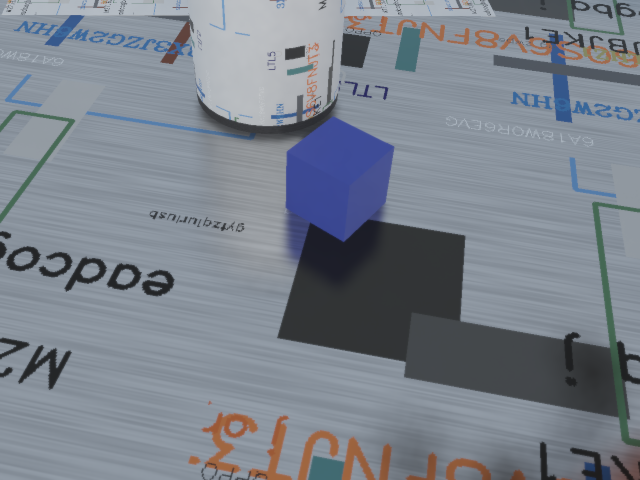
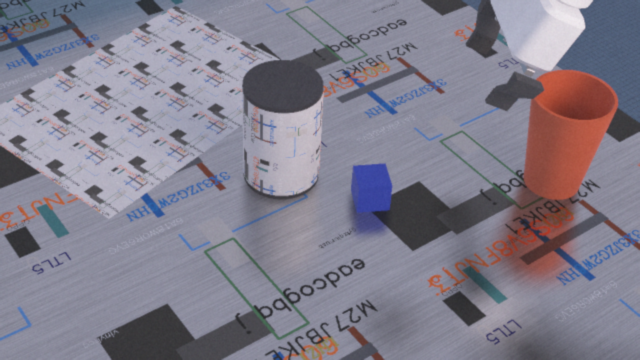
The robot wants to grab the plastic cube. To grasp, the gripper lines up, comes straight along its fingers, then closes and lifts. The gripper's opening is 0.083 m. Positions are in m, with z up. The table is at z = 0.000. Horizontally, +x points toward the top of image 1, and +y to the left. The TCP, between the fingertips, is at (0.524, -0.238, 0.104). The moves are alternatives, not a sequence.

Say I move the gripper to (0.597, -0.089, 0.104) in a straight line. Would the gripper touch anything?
Yes.

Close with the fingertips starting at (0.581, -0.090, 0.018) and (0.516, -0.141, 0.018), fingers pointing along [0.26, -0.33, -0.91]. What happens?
It's held firmly, and lifts cleanly.

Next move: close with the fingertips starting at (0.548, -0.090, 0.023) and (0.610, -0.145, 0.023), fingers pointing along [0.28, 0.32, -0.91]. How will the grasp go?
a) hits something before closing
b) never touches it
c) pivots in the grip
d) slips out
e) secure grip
e

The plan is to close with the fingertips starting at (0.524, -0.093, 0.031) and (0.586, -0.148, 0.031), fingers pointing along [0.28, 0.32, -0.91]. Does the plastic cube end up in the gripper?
Yes.

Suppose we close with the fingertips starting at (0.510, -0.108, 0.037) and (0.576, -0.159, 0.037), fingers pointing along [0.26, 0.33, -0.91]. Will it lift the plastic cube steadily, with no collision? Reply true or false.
false

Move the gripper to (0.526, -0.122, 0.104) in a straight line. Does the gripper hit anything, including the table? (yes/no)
no

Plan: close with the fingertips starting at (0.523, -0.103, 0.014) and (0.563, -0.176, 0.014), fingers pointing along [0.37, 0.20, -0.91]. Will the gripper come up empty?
Yes.

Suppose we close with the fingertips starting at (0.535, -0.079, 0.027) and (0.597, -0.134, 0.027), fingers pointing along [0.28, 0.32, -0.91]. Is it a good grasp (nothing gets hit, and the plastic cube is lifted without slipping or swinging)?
Yes

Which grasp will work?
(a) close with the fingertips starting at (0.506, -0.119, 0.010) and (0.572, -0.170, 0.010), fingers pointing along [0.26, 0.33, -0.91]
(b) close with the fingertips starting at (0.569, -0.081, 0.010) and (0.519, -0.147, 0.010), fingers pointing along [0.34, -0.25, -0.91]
(b)

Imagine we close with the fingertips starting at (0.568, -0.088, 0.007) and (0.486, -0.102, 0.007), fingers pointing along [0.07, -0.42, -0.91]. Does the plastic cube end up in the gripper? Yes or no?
No
